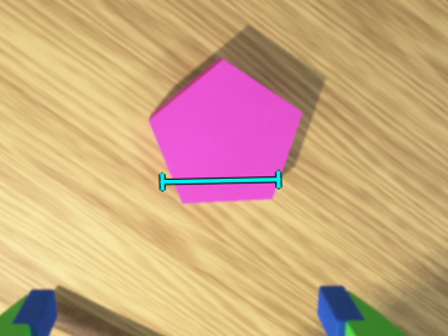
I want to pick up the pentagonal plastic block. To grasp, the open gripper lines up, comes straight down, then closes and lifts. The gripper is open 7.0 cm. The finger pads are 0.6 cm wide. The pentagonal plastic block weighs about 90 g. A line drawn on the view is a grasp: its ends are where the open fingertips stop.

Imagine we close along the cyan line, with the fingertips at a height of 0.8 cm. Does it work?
Yes
